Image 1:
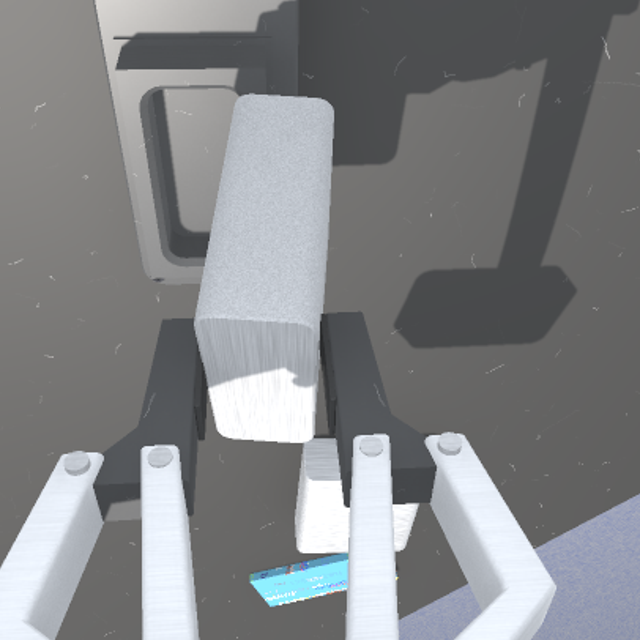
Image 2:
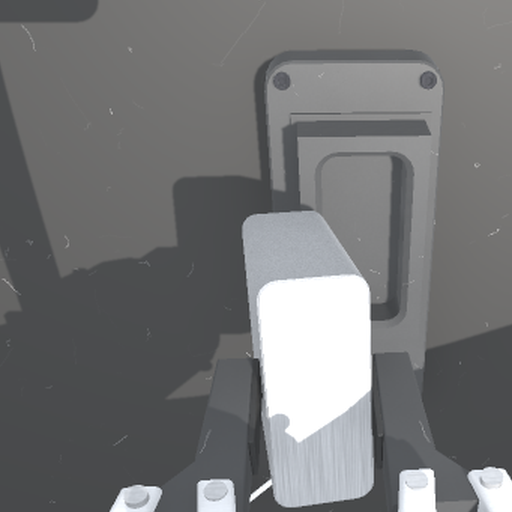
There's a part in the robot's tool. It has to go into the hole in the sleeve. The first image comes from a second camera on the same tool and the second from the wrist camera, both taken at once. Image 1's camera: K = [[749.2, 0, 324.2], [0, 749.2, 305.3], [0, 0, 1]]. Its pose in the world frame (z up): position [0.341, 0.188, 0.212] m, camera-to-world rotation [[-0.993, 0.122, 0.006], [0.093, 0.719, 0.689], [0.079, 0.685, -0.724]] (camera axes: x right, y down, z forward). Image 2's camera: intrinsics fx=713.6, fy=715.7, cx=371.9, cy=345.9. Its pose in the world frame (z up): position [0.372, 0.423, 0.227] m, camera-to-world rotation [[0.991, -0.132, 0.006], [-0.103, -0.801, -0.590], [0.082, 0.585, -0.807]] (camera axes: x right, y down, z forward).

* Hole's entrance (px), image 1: [202, 184]
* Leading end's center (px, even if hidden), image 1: [286, 178]
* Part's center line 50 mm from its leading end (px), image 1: [267, 331]
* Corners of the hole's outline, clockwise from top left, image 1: [144, 92], [241, 91], [250, 260], [169, 262]
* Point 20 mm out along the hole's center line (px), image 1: [199, 225]
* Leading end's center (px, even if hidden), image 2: [289, 304]
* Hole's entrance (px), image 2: [363, 247]
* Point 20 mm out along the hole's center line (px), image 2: [368, 279]
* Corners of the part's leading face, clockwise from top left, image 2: [242, 216], [322, 211], [330, 382], [258, 390]
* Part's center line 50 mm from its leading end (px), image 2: [310, 371]
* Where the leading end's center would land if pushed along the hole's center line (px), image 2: [289, 280]
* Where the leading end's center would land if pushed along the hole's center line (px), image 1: [284, 149]
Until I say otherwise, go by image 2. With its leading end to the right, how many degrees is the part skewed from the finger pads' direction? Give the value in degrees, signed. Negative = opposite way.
-7.5
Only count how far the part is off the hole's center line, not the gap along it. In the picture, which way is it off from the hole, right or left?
left
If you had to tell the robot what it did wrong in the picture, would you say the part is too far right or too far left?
I'd say it's too far left.
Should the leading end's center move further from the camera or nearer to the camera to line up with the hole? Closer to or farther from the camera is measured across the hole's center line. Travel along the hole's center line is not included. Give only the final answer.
Nearer
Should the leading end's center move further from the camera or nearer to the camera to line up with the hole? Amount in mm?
Nearer, 10.6 mm
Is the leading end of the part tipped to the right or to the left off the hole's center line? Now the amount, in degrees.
Left, 7.9°
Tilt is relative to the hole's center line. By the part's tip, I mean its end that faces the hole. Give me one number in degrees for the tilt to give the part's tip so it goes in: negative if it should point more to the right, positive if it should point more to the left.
-7.9°
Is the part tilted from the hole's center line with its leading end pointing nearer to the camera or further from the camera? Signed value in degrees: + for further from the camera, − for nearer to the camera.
12.4
